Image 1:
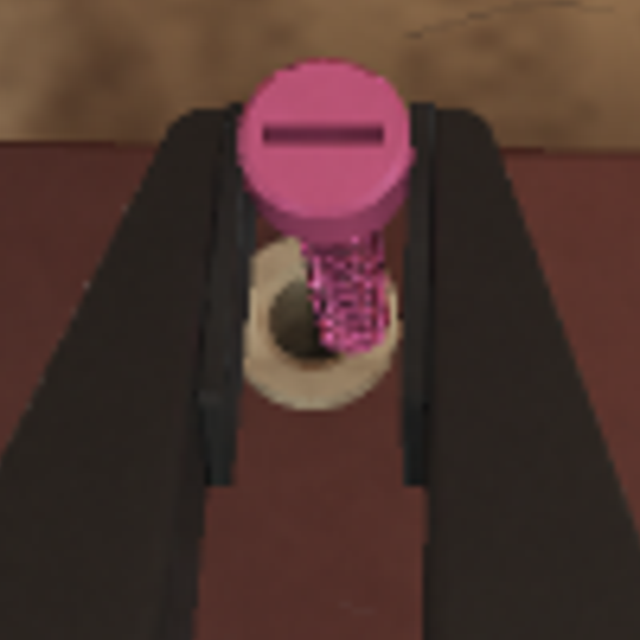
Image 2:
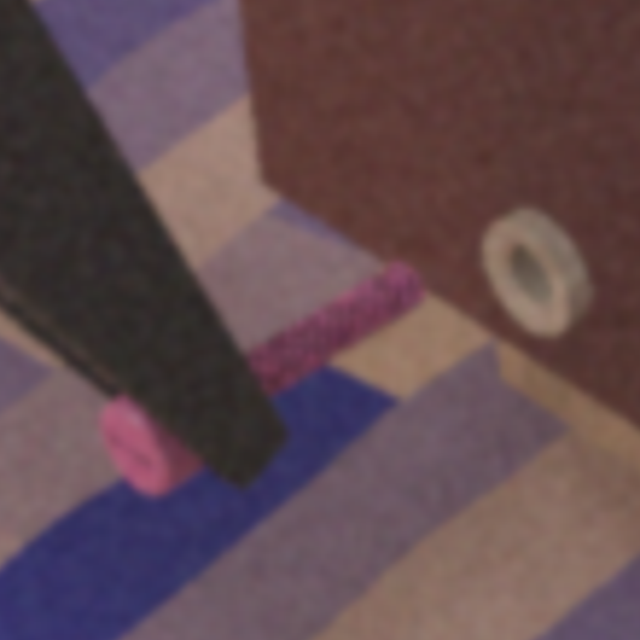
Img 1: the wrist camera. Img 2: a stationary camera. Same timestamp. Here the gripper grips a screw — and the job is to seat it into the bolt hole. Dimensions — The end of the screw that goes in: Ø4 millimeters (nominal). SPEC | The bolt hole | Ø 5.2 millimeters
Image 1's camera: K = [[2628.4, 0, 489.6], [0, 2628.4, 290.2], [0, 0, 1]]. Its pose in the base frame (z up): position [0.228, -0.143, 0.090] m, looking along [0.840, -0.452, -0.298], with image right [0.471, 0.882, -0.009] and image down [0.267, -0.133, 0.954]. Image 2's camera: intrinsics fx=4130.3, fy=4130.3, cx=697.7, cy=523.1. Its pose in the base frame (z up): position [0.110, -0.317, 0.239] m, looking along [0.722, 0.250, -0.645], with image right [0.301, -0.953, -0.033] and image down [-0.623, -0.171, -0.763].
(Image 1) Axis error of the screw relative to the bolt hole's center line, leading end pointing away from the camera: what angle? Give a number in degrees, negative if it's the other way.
-1
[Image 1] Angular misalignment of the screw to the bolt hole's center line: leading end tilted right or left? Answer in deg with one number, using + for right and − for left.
+1
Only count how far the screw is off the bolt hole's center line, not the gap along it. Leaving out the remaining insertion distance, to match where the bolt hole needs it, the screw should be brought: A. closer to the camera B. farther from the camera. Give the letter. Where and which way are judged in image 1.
B
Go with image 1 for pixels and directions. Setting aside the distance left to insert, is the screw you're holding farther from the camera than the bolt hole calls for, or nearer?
Nearer
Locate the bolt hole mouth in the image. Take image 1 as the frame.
(312, 315)
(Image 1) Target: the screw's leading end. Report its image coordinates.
(353, 321)
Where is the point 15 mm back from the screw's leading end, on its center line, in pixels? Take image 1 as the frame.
(338, 226)
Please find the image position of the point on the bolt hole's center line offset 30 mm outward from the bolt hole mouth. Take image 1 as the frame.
(283, 128)
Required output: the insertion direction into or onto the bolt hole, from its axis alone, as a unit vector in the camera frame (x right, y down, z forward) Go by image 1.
[-0.02, 0.30, 0.95]
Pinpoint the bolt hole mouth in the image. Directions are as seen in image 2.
(525, 279)
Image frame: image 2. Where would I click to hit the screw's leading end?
(408, 284)
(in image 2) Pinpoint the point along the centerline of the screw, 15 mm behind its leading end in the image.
(257, 375)
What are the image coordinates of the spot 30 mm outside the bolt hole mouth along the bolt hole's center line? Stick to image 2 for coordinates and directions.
(221, 453)
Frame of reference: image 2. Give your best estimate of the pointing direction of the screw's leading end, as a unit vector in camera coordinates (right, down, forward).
[0.71, -0.48, 0.51]
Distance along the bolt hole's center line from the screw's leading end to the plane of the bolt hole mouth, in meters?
0.0093 m
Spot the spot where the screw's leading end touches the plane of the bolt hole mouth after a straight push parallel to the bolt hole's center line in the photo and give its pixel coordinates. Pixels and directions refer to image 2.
(500, 232)
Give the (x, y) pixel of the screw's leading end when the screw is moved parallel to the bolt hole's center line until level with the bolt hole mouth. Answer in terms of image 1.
(358, 368)
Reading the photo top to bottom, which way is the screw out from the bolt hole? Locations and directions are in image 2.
Toward the top
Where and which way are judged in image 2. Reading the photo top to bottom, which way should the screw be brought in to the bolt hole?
Toward the bottom
